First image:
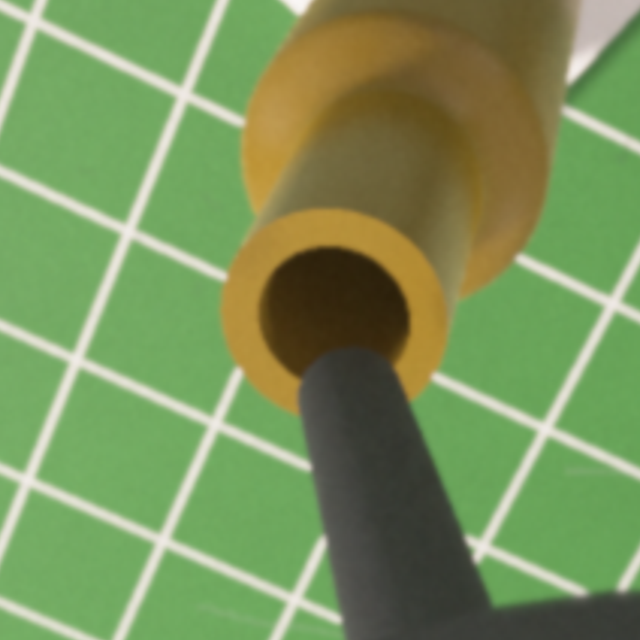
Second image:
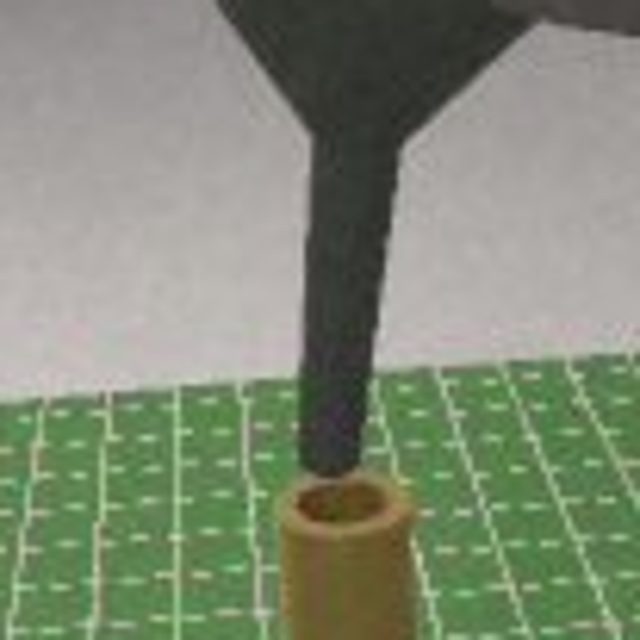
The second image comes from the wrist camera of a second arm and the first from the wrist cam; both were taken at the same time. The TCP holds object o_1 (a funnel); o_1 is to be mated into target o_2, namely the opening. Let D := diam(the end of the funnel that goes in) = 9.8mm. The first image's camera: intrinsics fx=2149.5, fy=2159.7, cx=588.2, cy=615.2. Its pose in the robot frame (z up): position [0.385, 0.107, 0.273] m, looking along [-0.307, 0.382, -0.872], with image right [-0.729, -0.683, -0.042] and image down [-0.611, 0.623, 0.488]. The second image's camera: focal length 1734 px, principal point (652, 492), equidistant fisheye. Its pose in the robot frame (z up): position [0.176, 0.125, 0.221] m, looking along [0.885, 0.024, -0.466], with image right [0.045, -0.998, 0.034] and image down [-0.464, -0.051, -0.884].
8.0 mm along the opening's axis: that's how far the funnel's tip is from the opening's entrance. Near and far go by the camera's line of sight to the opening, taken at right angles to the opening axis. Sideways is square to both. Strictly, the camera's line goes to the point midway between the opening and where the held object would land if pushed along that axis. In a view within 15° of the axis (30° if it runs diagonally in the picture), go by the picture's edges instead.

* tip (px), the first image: (350, 396)
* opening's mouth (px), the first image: (334, 319)
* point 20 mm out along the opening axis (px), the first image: (292, 427)
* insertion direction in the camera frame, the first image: [0.04, -0.49, 0.87]
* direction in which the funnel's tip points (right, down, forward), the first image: [-0.22, -0.50, 0.84]
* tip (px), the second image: (328, 457)
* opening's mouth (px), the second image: (342, 502)
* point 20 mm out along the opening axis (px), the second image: (335, 354)
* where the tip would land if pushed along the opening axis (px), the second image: (331, 515)
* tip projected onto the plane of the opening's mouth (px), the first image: (364, 355)

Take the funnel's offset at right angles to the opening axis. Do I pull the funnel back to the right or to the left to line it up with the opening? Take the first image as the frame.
left

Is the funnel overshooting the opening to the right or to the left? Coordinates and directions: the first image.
right

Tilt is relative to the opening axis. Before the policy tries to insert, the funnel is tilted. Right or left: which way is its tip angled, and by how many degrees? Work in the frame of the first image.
Left, 15 degrees

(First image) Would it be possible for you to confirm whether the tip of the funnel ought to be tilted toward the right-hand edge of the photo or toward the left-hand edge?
It ought to be tilted toward the right-hand edge.

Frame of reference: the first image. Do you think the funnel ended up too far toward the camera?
No

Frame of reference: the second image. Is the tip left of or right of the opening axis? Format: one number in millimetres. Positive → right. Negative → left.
-1.4

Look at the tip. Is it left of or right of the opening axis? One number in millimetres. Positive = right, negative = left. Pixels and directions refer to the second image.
-1.4
